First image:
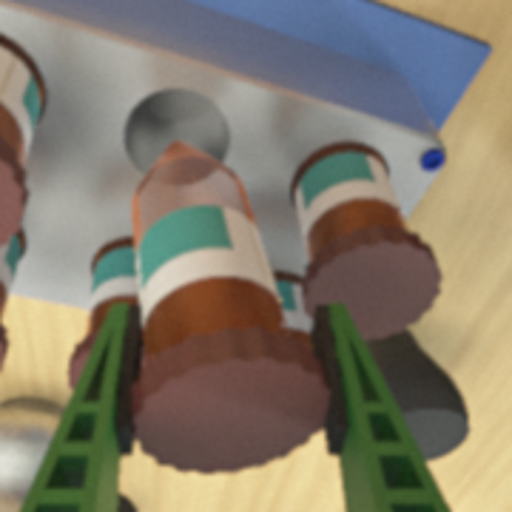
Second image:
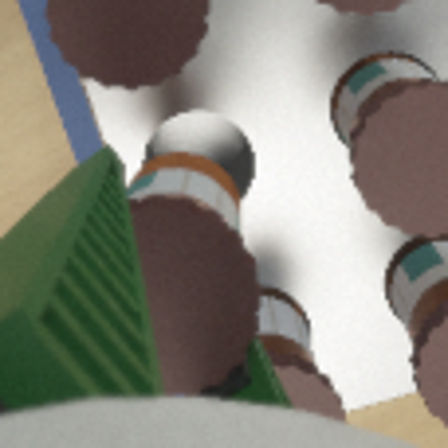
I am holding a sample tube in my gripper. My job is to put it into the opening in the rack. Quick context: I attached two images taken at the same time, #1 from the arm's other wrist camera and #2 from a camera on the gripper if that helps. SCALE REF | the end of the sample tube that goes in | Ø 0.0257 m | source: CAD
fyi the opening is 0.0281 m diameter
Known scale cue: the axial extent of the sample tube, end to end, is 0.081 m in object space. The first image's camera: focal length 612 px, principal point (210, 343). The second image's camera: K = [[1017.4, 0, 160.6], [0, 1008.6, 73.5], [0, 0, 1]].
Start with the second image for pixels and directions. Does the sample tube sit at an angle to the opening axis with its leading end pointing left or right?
Right
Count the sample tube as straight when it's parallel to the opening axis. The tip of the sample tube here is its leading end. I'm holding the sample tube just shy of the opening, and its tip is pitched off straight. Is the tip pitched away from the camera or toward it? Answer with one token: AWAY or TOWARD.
AWAY
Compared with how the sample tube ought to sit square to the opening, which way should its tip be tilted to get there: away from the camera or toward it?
Toward it
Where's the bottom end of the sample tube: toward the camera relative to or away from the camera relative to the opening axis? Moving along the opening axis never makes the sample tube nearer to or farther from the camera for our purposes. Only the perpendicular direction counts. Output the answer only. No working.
Away
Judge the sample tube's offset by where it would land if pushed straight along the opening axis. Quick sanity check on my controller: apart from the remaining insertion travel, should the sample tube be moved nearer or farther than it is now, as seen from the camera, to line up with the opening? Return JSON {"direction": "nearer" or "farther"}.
{"direction": "nearer"}
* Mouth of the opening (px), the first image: (177, 140)
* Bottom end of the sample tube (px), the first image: (178, 152)
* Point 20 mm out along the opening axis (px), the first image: (176, 183)
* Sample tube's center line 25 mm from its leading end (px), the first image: (191, 213)
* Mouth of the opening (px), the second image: (199, 166)
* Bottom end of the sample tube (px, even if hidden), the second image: (187, 186)
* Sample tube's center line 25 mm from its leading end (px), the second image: (180, 213)
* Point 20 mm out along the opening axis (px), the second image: (200, 192)
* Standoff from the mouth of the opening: 11.8 mm
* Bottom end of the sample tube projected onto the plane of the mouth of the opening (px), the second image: (186, 171)
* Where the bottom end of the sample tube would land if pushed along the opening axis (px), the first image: (178, 128)
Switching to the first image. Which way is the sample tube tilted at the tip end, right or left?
Left
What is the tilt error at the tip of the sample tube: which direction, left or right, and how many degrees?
Left, 6.4°
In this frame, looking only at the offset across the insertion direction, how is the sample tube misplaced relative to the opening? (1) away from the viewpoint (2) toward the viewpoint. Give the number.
2
